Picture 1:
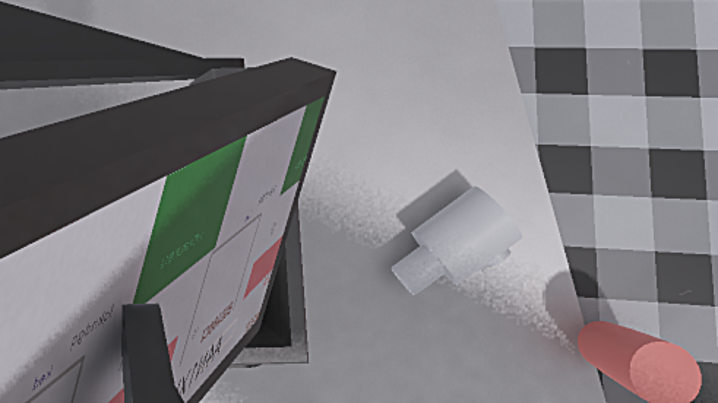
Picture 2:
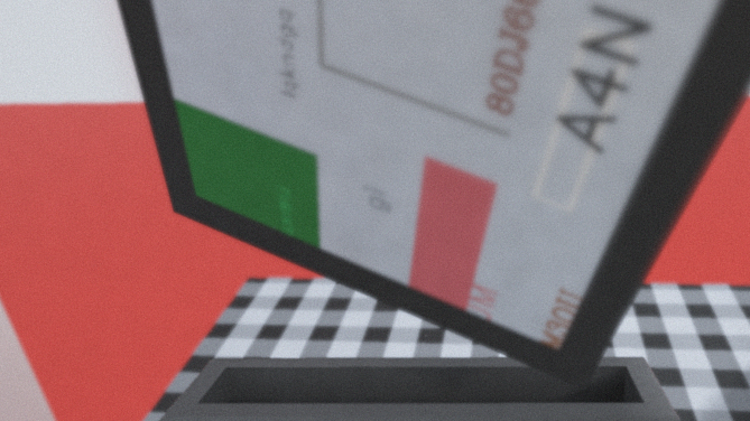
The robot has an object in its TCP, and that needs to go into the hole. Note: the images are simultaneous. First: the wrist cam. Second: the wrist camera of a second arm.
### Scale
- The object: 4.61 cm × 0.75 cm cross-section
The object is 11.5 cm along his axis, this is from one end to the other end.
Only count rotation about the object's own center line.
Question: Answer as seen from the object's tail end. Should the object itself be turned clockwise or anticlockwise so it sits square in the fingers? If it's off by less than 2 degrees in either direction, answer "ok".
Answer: anticlockwise
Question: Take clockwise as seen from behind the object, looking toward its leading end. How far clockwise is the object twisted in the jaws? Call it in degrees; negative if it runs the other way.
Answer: 17
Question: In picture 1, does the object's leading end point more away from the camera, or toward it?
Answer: away
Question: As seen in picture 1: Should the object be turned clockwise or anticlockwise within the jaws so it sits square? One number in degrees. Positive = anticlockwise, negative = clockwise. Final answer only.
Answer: 17
